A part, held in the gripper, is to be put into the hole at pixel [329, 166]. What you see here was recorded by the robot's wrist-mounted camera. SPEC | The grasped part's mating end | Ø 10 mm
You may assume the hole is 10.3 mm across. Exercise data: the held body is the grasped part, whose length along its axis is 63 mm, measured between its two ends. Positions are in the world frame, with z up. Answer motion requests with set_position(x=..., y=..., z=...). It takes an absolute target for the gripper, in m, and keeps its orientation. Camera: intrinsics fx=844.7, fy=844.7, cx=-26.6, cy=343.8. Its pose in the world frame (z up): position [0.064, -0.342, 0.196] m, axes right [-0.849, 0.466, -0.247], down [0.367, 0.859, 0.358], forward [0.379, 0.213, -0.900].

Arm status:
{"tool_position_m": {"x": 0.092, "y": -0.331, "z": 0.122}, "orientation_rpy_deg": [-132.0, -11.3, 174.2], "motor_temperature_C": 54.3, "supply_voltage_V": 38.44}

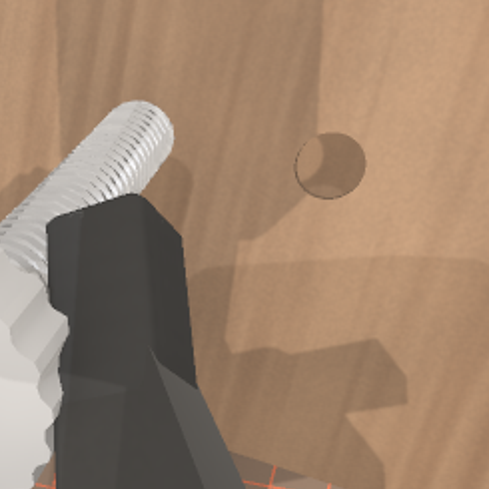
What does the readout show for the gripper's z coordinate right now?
0.122
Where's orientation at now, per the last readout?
[-132.0, -11.3, 174.2]
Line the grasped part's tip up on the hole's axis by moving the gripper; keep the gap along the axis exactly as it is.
set_position(x=0.076, y=-0.315, z=0.127)
